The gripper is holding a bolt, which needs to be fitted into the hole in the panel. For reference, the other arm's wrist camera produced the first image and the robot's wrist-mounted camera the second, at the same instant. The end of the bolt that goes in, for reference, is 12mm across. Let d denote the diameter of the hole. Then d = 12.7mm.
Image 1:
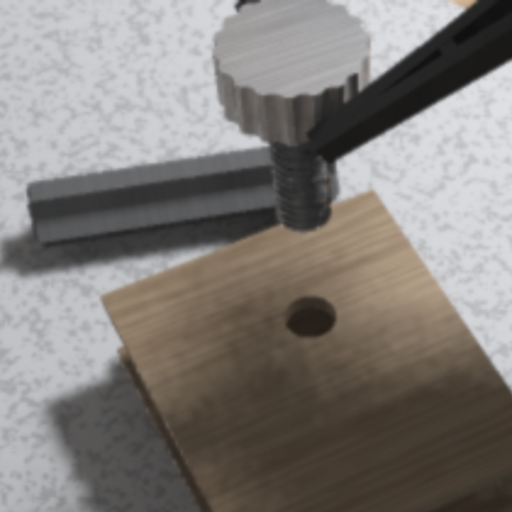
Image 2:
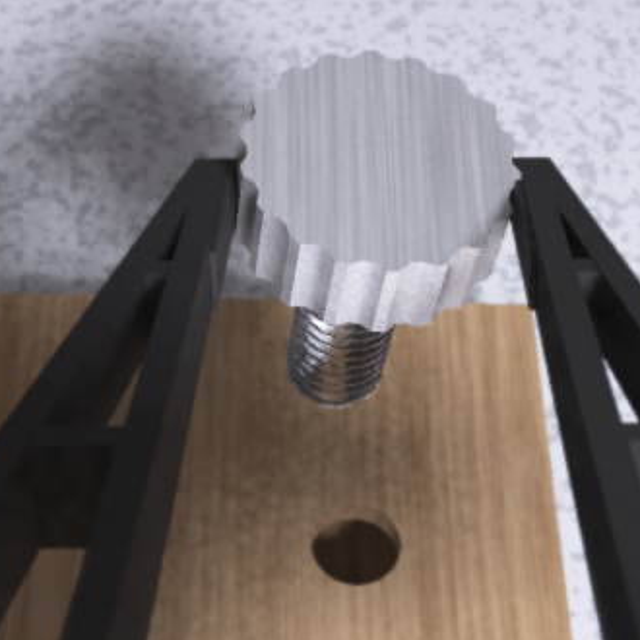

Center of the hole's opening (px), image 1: [310, 316]
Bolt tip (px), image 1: [304, 213]
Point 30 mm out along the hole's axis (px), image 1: [303, 229]
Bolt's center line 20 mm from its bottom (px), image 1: [298, 135]
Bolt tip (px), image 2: [333, 368]
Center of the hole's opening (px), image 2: [356, 543]
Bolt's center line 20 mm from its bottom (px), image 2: [355, 272]
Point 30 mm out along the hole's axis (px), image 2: [374, 431]
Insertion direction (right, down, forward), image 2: [-0.10, 0.62, 0.77]
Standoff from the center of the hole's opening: 41 mm
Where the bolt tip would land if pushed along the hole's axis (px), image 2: [314, 531]
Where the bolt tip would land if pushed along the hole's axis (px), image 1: [314, 337]

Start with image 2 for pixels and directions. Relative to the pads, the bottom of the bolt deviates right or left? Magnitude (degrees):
8° left

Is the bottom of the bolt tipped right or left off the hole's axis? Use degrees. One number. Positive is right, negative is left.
-3

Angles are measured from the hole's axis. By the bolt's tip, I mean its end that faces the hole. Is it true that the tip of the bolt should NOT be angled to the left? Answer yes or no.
yes

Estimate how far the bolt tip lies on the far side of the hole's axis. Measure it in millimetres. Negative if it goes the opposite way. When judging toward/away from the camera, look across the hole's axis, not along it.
1

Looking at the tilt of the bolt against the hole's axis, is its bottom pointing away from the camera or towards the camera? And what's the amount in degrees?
1° away

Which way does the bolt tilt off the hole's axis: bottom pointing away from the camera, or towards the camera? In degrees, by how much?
1° away

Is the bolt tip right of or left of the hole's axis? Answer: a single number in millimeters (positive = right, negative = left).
-6

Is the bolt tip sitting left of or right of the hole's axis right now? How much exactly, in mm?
6 mm left

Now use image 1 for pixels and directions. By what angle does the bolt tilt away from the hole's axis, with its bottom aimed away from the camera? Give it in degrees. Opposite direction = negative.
-3
